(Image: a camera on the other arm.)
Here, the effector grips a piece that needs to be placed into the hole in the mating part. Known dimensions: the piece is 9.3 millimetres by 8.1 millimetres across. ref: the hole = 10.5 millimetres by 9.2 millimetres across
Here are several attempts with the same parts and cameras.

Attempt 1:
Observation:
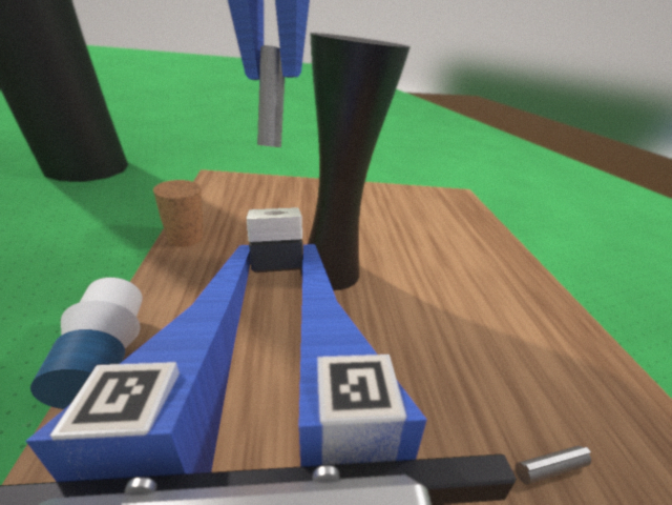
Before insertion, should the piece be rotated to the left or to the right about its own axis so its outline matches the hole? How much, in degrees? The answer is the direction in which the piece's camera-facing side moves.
Right, 30°
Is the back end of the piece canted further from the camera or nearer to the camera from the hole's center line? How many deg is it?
Further, 1°
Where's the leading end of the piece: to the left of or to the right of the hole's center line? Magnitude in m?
Left, 0.0008 m
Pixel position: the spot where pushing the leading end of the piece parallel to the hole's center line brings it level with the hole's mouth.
(272, 216)

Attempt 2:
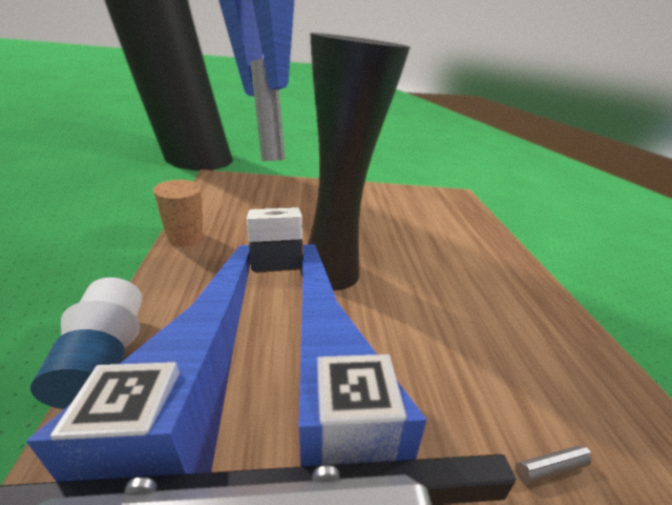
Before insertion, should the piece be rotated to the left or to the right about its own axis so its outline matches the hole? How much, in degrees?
Right, 35°
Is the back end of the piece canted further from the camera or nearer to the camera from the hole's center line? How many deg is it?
Further, 4°
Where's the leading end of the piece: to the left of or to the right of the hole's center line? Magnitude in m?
Right, 0.0005 m
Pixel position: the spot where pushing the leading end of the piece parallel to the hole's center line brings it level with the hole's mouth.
(275, 219)

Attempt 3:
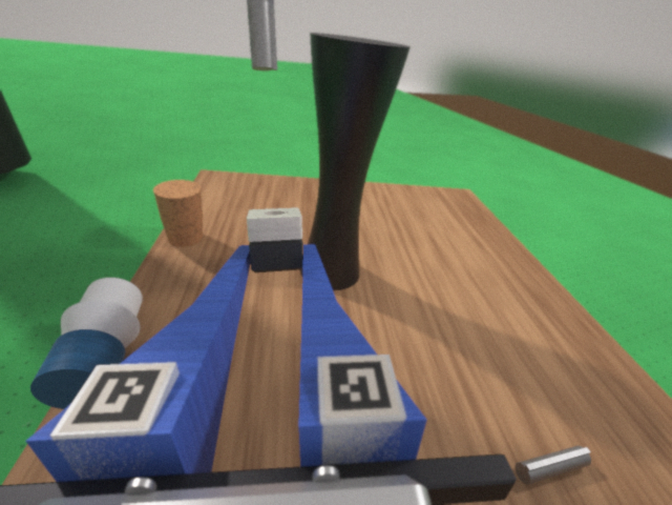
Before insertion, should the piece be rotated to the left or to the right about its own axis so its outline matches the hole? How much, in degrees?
Left, 14°
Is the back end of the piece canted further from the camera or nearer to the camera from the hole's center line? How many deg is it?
0°
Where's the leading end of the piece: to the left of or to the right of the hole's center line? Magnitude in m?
Left, 0.0007 m
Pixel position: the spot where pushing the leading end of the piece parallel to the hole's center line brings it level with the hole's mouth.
(272, 214)

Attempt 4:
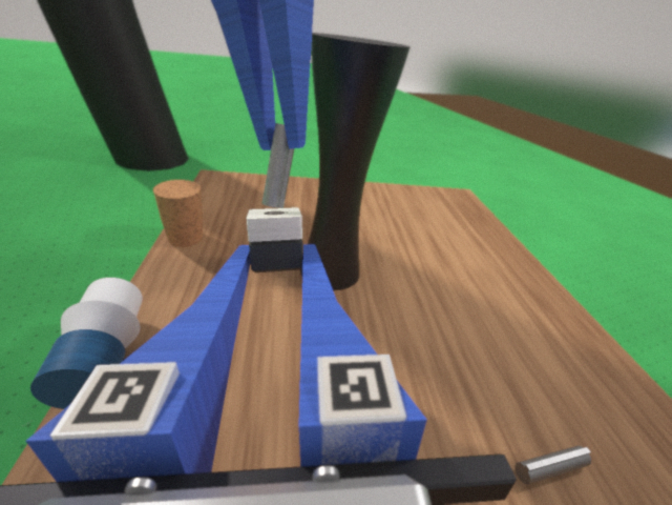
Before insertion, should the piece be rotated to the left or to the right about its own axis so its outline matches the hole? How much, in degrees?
Right, 18°
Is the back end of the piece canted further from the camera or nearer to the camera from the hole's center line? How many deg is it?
0°
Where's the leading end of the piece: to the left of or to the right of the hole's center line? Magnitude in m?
Left, 0.0011 m
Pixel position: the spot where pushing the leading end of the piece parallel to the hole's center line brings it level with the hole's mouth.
(271, 212)

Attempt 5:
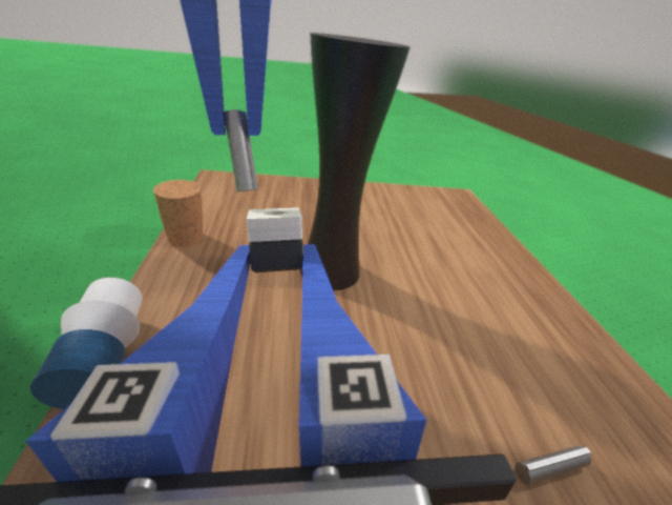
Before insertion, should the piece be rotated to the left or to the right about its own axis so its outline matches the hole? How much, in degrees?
Left, 19°
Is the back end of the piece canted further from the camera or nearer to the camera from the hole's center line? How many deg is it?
Further, 11°
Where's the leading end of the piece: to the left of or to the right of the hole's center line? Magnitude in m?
Left, 0.0114 m
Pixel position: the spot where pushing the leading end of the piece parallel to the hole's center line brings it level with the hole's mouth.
(247, 210)
